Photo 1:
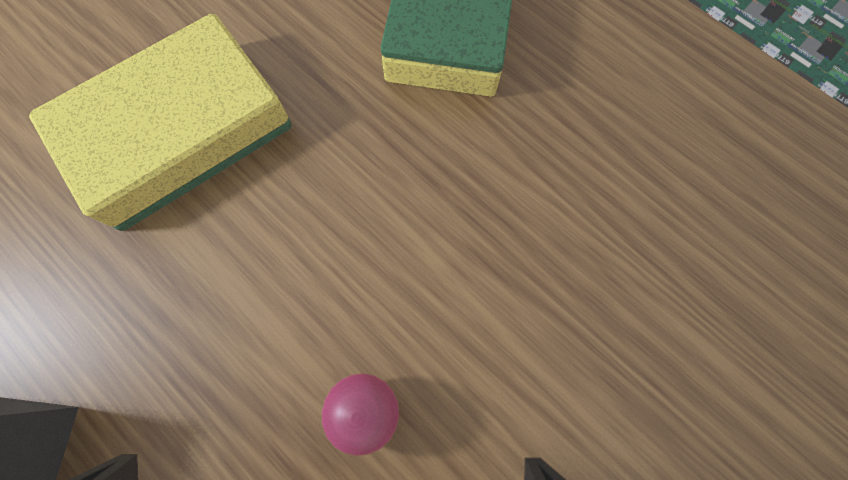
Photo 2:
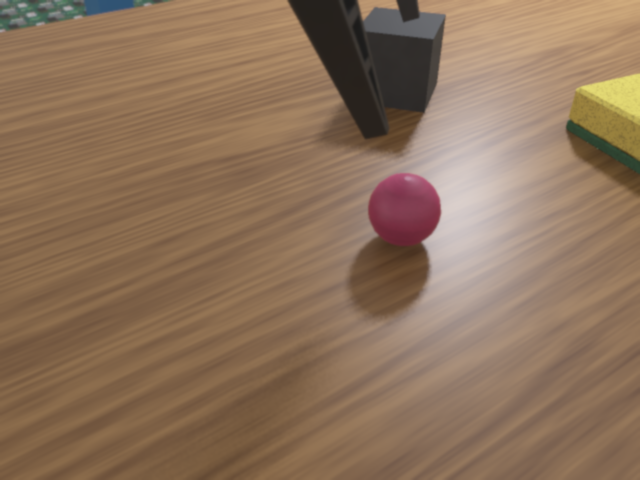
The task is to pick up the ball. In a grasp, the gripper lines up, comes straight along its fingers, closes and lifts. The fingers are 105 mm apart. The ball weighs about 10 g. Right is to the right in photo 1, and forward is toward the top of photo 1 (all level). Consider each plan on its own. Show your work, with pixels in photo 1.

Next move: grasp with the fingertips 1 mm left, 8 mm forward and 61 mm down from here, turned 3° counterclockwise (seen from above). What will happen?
Open fingertips: [230, 420] and [486, 408]
Their height above the table: 19 mm
Way in: clear.
The fingers overlap it by 13 mm from their tips.
Width at the pads: 30 mm
Once gripped, the pads press on it about 10° from head-on.
Weight: about 10 g
Center of mass: [360, 413]
The pads can hold that.
Answer: It's held firmly, and lifts cleanly.

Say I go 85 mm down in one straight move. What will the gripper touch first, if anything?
Path of the gripper's tip: [331, 468] to [367, 428]
Height above the table: 81 mm to -5 mm
After 79 mm, a finger hits the table at [490, 439].
Answer: The table
